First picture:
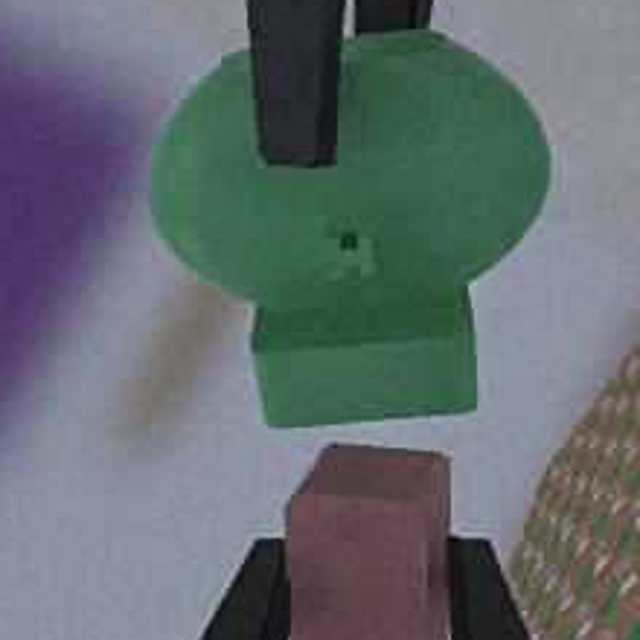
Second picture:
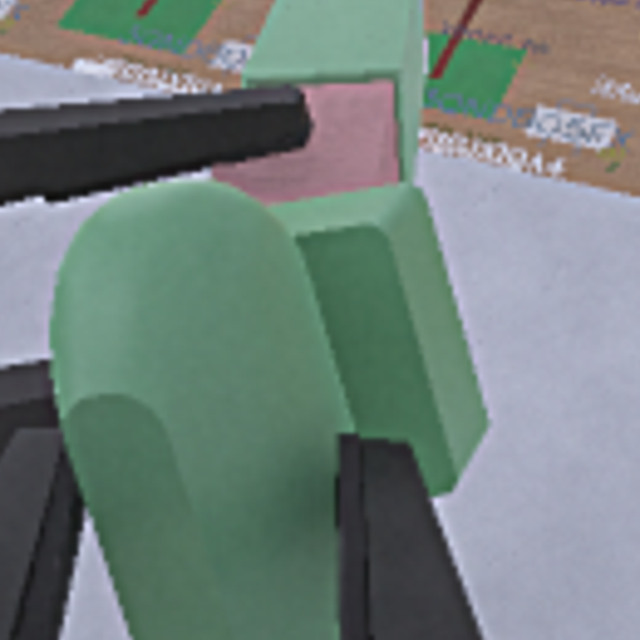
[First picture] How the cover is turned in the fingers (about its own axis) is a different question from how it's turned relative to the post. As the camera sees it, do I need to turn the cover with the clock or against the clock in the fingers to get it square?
with
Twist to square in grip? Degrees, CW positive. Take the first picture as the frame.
+19°
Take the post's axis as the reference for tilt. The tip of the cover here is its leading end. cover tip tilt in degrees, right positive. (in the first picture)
5
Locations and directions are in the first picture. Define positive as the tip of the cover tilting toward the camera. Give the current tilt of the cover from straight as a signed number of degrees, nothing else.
-14
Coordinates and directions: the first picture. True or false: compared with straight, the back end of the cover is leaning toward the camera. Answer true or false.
true
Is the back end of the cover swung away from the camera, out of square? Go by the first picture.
No
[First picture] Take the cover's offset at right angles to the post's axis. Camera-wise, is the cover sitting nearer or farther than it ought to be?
farther
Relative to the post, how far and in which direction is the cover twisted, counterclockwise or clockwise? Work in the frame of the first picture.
It's twisted 13° counterclockwise.
